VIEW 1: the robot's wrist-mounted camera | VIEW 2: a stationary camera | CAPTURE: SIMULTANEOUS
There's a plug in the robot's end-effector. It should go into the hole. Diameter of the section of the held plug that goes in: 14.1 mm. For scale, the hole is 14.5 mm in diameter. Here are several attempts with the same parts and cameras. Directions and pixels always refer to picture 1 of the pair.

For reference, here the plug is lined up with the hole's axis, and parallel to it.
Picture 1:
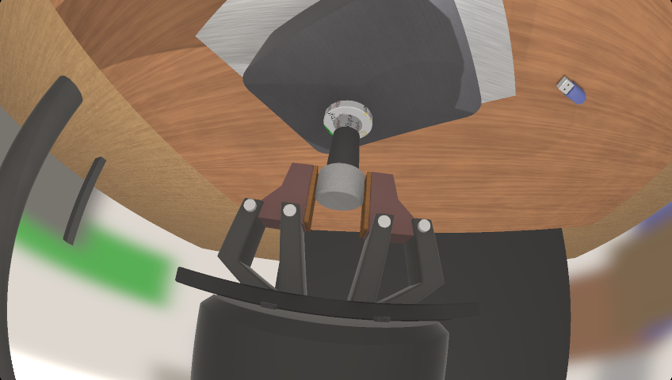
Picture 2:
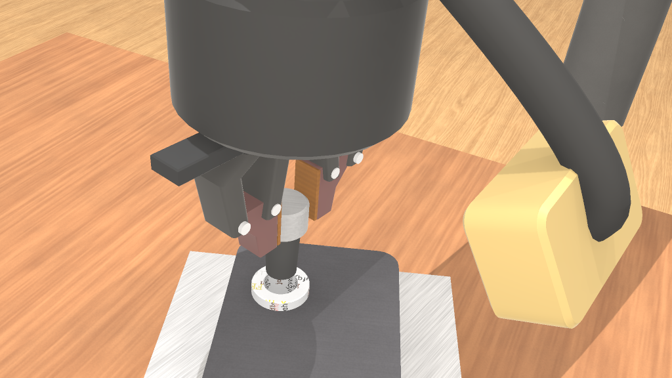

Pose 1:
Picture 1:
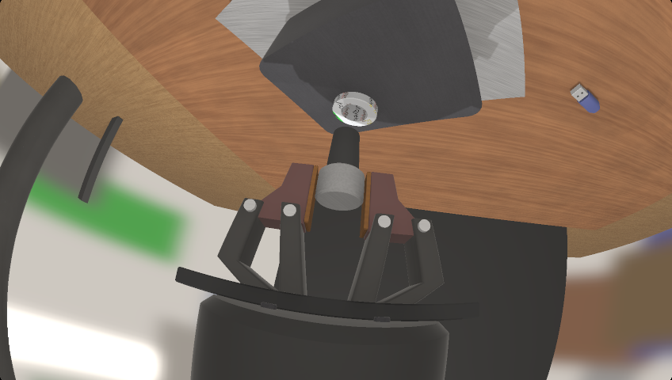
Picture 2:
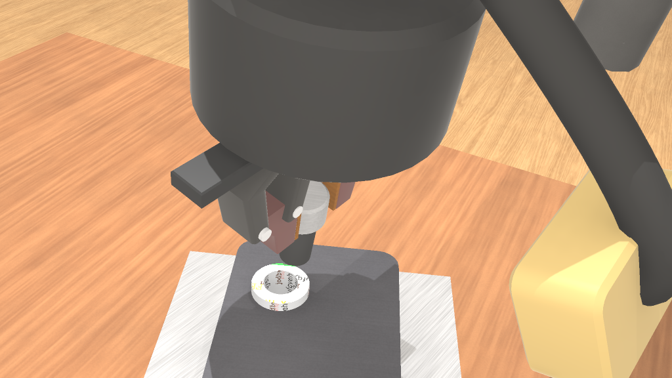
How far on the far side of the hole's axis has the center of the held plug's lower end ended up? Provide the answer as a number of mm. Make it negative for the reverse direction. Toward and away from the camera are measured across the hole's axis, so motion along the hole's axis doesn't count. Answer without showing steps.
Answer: -6
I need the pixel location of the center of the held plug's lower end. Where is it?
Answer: (346, 135)
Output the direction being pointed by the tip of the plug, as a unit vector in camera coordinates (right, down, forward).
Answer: [0.11, -0.88, 0.46]
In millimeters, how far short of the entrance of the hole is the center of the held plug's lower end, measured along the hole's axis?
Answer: 19 mm
